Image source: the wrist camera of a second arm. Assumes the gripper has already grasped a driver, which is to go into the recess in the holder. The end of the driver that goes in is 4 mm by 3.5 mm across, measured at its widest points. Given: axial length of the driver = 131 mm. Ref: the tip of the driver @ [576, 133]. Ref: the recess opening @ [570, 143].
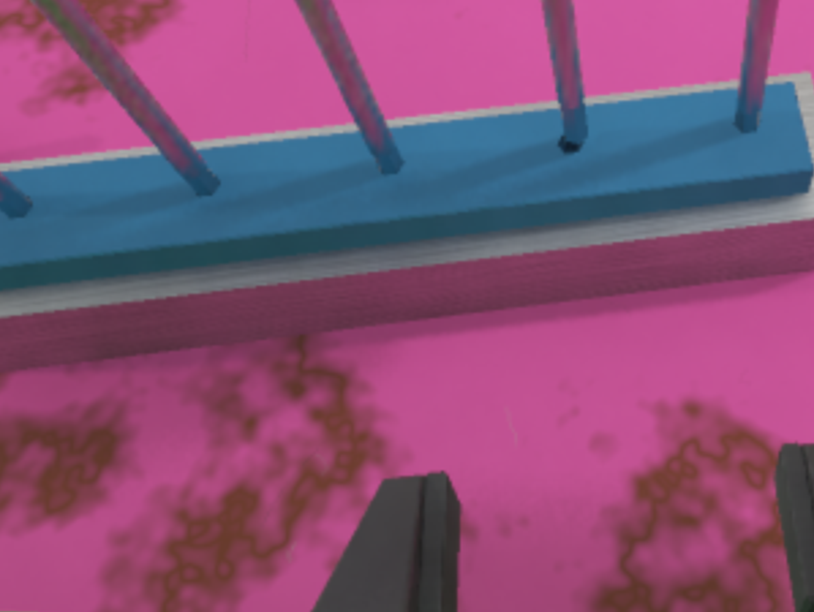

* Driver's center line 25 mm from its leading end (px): [561, 31]
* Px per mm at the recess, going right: 6.4
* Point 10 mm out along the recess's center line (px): [565, 106]
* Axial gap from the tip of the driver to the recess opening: 2 mm
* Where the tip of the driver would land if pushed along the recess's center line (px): [577, 142]
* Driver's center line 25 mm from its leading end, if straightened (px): [561, 30]

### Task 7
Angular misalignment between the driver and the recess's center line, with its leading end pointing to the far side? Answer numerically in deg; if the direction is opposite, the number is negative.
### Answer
1

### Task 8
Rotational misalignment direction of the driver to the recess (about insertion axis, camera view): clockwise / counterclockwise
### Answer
clockwise

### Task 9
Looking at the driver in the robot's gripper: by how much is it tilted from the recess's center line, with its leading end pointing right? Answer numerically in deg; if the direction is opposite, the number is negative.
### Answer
0
